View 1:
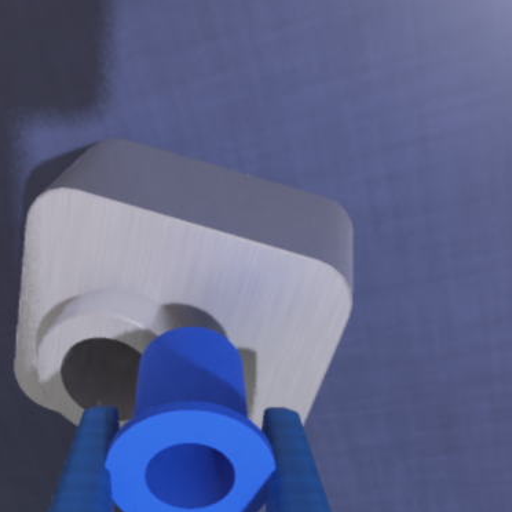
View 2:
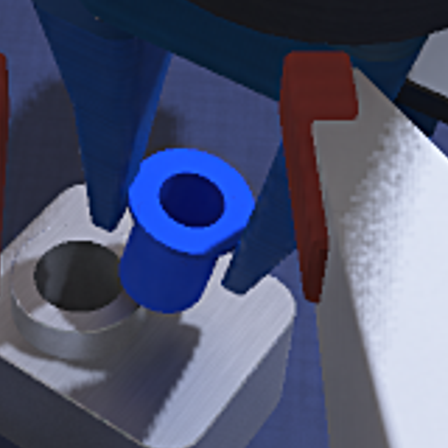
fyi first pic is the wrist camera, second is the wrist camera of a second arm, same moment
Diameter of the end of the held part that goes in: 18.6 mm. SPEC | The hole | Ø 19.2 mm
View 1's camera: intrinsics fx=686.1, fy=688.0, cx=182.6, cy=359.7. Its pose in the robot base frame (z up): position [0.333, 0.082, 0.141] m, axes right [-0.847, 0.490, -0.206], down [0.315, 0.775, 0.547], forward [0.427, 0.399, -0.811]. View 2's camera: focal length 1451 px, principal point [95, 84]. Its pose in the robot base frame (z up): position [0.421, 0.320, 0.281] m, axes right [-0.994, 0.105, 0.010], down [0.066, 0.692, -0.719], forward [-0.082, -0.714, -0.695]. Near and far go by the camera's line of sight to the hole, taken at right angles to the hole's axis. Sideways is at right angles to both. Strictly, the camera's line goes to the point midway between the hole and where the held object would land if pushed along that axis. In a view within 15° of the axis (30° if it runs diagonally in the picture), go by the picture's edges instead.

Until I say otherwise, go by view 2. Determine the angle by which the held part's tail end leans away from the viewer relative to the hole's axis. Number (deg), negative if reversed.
-5
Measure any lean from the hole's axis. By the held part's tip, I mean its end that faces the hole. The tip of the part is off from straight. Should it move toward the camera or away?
toward
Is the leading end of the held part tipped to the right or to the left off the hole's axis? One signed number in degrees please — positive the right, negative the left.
-10
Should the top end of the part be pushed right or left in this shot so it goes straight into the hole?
Left.
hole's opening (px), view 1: [108, 380]
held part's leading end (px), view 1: [191, 370]
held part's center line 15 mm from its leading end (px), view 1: [190, 425]
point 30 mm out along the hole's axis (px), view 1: [51, 492]
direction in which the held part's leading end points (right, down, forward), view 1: [0.01, -0.57, 0.82]
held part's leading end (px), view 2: [162, 274]
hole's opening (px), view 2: [79, 275]
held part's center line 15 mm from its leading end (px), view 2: [178, 233]
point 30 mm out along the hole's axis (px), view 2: [80, 179]
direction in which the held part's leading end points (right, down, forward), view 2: [-0.18, 0.64, 0.74]
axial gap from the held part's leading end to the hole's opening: 1.9 mm
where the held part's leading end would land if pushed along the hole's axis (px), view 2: [162, 280]
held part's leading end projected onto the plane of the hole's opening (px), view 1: [193, 364]
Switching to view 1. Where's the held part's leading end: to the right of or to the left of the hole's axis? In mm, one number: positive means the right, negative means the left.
13.1
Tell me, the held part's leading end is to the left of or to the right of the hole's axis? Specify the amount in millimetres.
13.1 mm right
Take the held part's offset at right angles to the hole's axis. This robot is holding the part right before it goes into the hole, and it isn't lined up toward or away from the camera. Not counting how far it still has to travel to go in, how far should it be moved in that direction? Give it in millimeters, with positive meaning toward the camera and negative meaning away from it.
-11.2 mm
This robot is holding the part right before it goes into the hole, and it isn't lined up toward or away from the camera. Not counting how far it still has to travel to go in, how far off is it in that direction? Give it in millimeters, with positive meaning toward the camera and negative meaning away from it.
+11.2 mm
